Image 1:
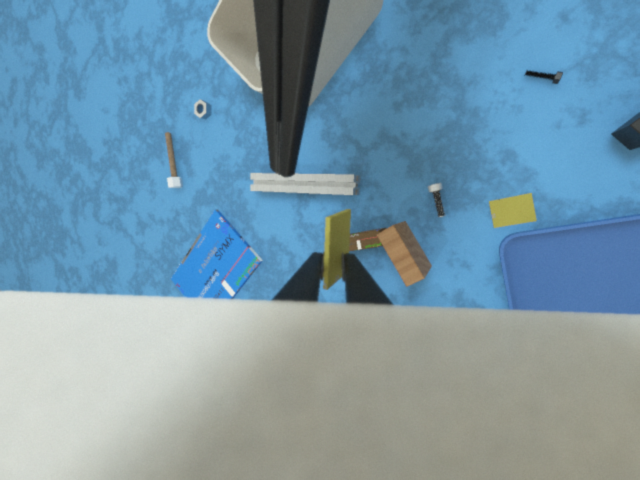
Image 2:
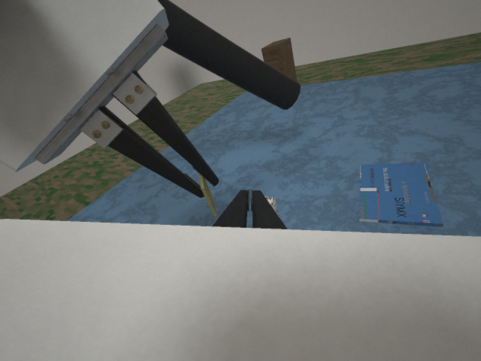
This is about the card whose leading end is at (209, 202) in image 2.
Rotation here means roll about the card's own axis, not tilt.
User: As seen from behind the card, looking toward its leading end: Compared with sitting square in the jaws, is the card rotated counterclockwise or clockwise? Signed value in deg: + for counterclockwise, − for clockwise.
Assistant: 23

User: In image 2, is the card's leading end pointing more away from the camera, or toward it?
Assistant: Toward
